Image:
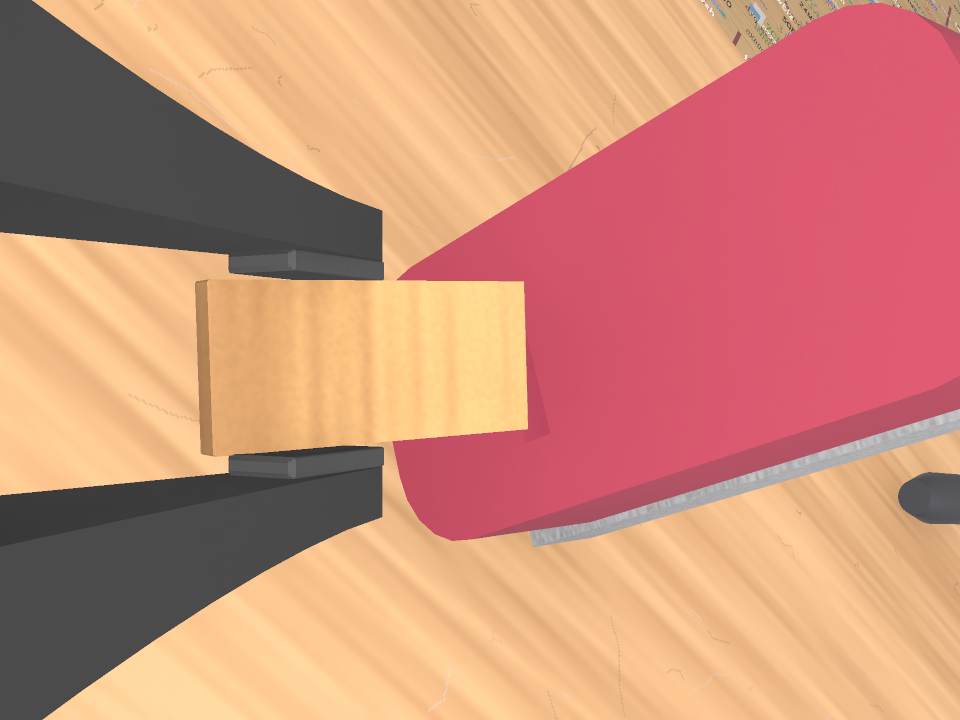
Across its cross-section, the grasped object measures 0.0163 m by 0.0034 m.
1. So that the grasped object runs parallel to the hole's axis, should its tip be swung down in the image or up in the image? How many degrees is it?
down, 2°
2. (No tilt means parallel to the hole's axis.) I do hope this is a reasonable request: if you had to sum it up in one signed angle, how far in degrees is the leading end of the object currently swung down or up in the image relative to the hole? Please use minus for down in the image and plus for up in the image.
+2°
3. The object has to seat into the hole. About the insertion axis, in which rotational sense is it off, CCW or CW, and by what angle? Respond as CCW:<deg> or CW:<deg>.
CW:19
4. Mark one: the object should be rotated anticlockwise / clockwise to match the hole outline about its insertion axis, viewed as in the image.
anticlockwise
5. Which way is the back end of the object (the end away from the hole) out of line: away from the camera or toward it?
Away from the camera
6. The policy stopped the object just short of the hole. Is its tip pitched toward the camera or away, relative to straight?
Its tip is pitched toward the camera.
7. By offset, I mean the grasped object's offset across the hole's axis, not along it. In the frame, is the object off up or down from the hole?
up
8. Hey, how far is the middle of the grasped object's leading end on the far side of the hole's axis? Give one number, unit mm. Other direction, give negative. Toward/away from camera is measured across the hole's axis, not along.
-3.9
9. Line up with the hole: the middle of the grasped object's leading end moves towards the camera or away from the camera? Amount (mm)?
away, 3.9 mm
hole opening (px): [521, 368]
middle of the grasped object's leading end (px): [518, 355]
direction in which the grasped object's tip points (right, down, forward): [0.82, -0.04, 0.58]
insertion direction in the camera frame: [0.72, 0.00, 0.69]
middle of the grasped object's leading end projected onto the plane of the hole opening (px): [545, 355]
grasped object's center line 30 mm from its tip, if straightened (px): [293, 352]
